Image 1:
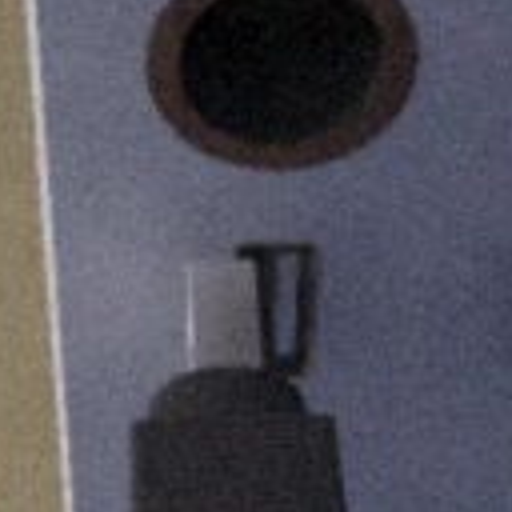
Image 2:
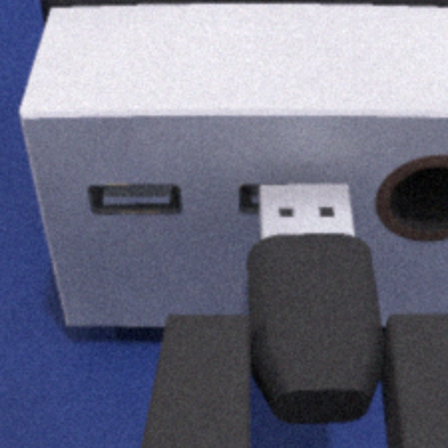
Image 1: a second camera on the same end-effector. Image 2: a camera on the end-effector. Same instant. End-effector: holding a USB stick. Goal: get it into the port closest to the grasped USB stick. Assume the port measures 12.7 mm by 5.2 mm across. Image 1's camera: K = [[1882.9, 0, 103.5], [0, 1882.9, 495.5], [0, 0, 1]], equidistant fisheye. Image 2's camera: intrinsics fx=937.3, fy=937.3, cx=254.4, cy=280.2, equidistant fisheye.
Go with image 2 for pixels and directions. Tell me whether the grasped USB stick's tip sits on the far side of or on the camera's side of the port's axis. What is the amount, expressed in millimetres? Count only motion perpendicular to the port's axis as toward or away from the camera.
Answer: camera's side, 3.8 mm
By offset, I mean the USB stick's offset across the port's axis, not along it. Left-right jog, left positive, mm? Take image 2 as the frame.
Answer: 2.5 mm
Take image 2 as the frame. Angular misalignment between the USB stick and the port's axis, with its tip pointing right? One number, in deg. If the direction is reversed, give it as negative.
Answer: -1
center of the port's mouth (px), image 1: (274, 313)
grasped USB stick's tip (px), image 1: (220, 325)
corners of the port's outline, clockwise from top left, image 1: (238, 246), (314, 244), (307, 376), (236, 378)
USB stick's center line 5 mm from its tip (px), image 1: (222, 375)
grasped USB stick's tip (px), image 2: (303, 195)
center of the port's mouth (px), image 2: (285, 199)
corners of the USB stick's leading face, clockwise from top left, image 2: (259, 183), (347, 182), (345, 206), (259, 207)
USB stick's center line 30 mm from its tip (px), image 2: (318, 371)
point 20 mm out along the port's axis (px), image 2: (289, 306)
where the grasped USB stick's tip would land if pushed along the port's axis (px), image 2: (302, 178)
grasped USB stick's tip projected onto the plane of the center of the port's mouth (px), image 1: (218, 291)
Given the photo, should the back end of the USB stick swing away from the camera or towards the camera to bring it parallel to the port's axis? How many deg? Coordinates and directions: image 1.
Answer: away, 1 degree
